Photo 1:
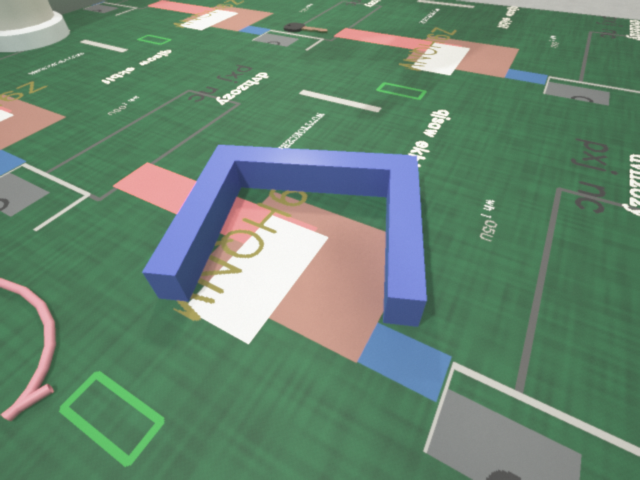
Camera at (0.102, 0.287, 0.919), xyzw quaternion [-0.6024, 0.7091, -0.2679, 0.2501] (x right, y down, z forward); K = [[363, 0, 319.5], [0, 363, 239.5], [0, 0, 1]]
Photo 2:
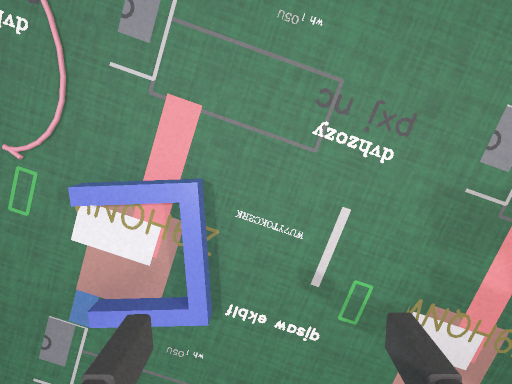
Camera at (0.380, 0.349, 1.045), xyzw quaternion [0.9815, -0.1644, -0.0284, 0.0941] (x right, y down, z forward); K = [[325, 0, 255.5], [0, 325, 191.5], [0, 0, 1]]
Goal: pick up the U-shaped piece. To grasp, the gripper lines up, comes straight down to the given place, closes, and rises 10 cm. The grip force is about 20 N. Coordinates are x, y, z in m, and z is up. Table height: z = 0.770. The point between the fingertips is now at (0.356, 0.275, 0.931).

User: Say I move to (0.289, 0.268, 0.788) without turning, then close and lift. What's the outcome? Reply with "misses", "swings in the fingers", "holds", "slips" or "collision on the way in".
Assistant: holds
